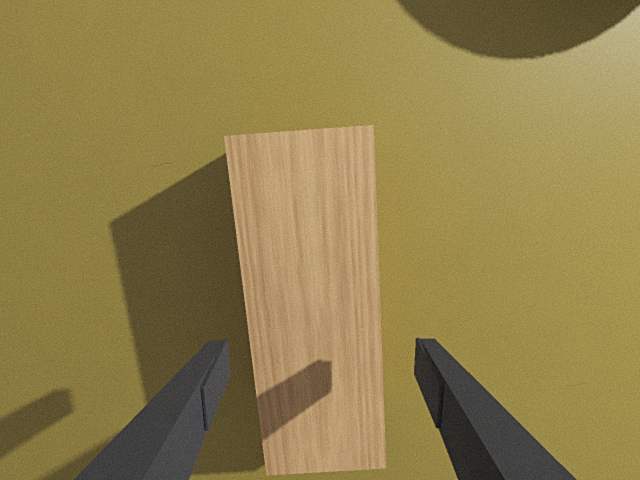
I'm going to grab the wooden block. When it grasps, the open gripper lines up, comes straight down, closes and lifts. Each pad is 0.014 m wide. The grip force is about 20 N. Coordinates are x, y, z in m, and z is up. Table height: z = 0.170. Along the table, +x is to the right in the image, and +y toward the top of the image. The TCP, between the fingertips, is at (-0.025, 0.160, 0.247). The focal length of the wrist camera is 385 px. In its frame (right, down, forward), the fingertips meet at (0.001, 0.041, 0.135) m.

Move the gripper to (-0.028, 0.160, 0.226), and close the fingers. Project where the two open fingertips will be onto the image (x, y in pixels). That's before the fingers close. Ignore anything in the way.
(233, 329) and (394, 328)

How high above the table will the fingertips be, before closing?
0.056 m

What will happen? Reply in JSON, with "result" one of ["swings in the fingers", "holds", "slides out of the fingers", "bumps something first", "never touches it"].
{"result": "never touches it"}
